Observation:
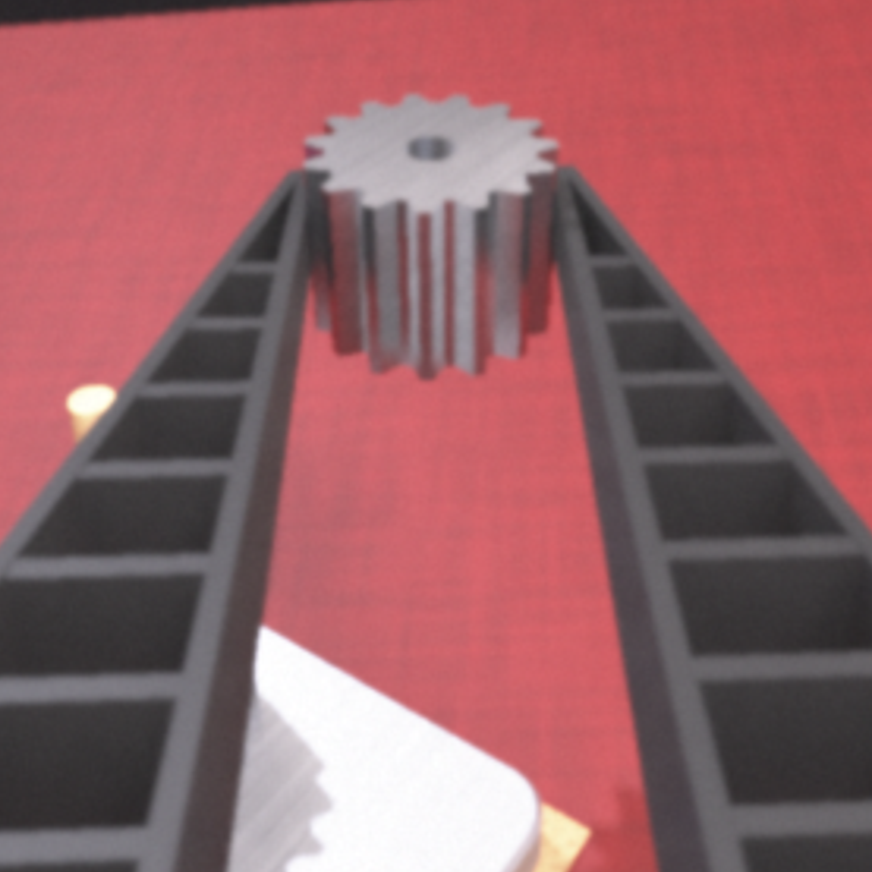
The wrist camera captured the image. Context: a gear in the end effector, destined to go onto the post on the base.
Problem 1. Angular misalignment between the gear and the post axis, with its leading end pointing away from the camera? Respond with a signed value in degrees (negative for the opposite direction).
2

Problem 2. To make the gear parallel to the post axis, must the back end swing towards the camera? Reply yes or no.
no

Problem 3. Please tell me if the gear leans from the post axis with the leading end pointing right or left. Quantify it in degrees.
0°

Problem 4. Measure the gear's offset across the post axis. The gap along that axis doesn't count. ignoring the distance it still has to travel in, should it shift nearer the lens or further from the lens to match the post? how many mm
nearer the lens, 10.6 mm
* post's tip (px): [91, 399]
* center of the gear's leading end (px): [433, 307]
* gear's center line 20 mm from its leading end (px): [431, 168]
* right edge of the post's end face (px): [113, 397]
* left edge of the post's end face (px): [68, 402]
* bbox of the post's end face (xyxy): [68, 386, 113, 413]
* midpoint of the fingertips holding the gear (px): [432, 195]
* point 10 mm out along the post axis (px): [78, 326]
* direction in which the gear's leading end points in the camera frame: [-0.01, 0.87, 0.50]

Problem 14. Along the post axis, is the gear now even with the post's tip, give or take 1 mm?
yes
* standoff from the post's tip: 0.8 mm
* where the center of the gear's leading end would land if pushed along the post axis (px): [433, 312]
